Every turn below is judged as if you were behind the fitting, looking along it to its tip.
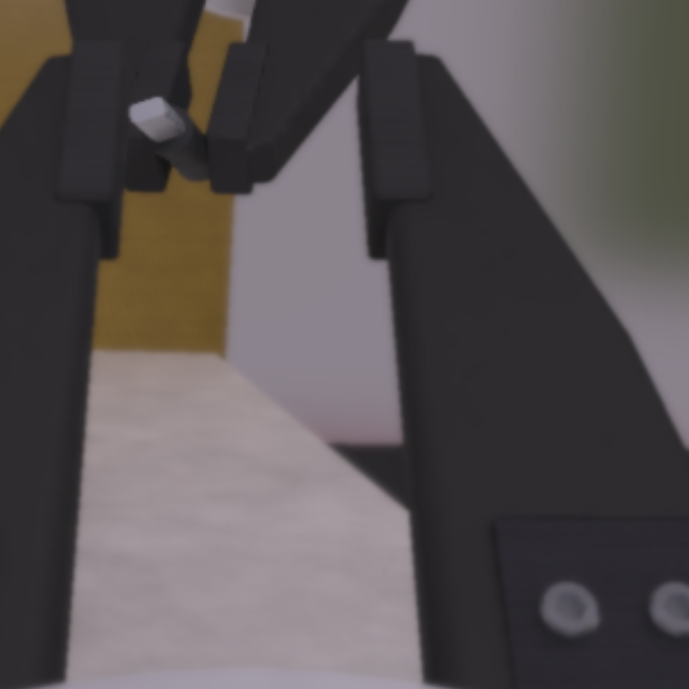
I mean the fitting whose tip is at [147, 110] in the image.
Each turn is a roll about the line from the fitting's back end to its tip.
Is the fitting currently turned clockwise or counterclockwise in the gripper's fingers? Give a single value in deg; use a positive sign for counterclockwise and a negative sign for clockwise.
-20

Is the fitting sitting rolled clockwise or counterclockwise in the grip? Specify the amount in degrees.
20° clockwise
